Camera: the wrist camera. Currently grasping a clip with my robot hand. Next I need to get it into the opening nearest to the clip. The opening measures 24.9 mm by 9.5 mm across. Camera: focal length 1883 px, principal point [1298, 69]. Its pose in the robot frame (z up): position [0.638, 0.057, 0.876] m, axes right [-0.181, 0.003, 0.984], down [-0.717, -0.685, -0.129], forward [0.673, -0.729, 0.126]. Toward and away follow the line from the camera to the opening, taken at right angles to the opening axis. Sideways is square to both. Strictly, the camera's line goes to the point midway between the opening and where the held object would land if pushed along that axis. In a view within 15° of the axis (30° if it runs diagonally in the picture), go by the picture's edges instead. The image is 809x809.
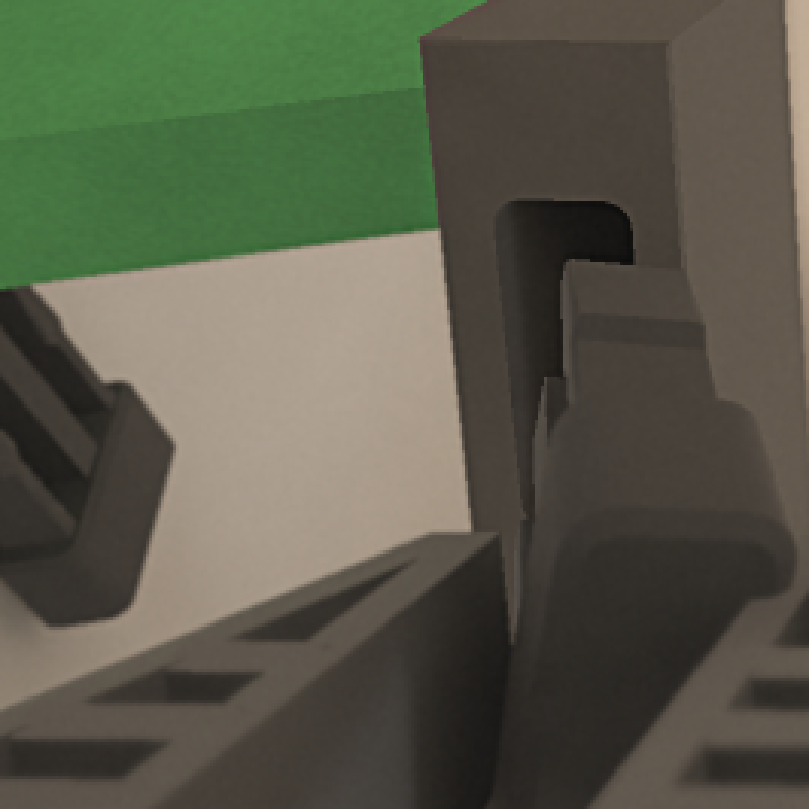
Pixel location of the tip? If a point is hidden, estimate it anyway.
[601, 410]

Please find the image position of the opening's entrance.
[575, 368]

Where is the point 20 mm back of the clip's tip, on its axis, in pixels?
[615, 552]

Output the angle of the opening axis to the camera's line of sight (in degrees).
31°

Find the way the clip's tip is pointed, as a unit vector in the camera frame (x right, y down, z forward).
[-0.37, -0.25, 0.89]

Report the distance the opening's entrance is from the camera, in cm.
14.3 cm

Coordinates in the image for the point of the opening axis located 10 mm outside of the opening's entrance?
[519, 431]

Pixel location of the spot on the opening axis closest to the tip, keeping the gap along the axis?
[545, 401]

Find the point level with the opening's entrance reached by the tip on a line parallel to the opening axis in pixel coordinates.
[629, 376]

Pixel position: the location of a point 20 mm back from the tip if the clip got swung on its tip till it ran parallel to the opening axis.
[478, 561]

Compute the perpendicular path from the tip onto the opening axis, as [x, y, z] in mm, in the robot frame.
[1.0, 0.5, -3.6]

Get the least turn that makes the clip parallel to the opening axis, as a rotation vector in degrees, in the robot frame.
[-11, -18, -3]

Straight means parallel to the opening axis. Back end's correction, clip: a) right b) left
b

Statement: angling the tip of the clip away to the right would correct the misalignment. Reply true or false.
true

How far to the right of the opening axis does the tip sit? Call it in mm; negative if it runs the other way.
3.2

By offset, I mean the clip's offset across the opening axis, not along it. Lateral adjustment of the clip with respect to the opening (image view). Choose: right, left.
Left

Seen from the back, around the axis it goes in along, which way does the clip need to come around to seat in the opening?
Counterclockwise

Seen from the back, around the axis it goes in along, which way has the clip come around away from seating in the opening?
Clockwise

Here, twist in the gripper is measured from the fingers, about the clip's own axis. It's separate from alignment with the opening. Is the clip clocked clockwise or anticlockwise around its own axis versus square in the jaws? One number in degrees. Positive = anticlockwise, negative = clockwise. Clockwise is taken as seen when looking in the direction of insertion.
-14

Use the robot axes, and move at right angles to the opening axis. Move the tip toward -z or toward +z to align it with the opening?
-z

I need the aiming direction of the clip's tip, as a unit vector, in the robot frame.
[0.85, -0.48, -0.22]
